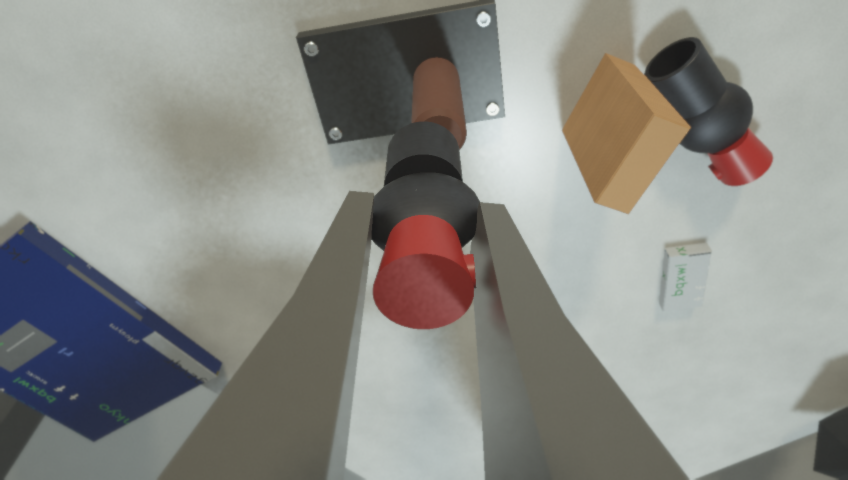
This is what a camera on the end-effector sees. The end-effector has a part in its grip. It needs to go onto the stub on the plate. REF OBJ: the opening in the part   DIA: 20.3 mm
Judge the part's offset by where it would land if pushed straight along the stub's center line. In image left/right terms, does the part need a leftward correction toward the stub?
No
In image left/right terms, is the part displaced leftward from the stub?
Yes
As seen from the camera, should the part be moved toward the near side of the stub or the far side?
near
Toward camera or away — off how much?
1.2 mm away from the camera.
